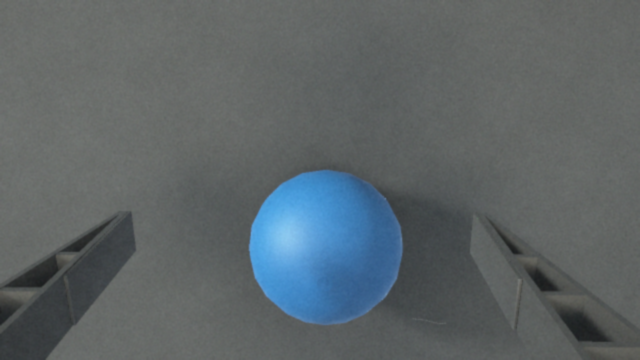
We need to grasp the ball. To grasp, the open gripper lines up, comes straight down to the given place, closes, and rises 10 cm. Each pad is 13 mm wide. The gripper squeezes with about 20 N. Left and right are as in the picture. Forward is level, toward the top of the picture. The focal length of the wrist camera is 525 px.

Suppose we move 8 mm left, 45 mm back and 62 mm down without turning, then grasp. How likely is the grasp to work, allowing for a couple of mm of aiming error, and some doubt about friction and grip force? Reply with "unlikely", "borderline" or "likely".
likely

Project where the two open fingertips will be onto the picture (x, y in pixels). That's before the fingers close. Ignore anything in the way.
[176, 266] and [409, 267]

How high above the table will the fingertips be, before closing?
41 mm

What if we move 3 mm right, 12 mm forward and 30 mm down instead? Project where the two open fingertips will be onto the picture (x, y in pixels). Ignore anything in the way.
[169, 167] and [462, 168]

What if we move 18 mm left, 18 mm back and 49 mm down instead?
[139, 222] and [394, 223]
